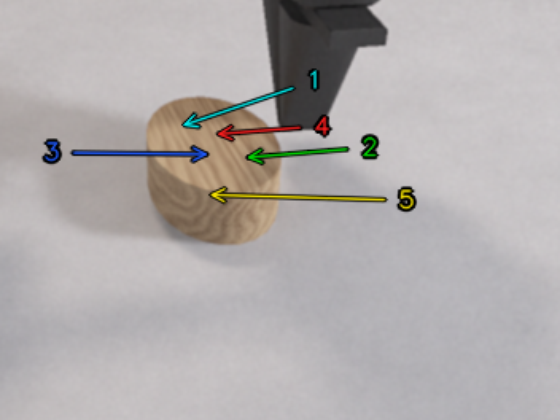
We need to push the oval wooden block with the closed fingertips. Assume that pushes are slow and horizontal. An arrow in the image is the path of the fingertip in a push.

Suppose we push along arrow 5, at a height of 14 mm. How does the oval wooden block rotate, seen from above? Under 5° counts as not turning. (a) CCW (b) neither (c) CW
c
